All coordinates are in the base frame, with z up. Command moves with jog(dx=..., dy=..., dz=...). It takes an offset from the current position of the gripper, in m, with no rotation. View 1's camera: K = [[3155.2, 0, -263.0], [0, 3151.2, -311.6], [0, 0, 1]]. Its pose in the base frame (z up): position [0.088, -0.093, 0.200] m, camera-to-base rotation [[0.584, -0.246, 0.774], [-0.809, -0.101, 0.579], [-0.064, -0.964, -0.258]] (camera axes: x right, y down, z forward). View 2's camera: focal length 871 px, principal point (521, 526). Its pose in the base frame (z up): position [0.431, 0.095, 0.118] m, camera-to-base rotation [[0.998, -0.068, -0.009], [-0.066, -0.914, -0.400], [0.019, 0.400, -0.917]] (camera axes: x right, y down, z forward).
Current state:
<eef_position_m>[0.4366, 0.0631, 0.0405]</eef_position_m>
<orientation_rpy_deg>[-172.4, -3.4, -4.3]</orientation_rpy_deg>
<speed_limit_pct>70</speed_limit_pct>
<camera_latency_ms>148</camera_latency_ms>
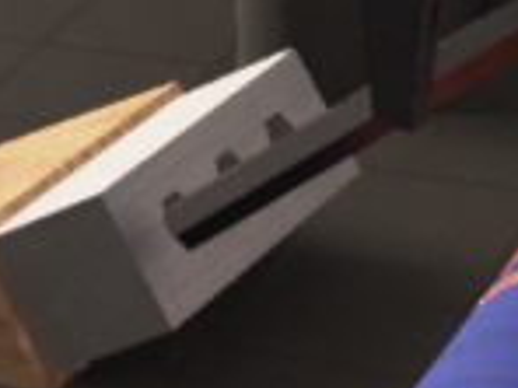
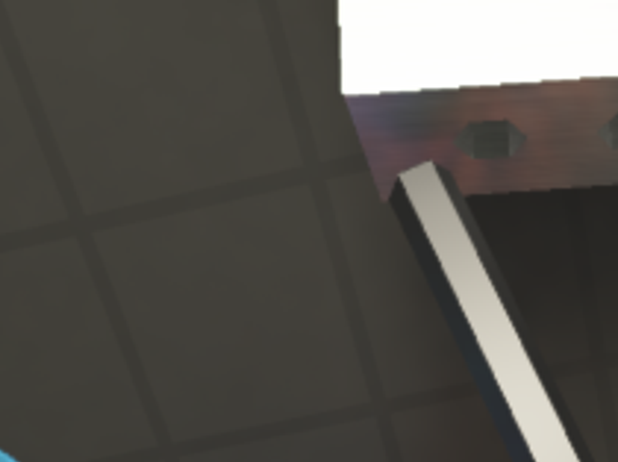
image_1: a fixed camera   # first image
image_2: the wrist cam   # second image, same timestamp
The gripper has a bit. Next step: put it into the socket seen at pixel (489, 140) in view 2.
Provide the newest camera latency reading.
148 ms
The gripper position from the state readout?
[0.4366, 0.0631, 0.0405]
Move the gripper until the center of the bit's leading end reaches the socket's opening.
jog(dx=0.0077, dy=0.0035, dz=-0.0020)
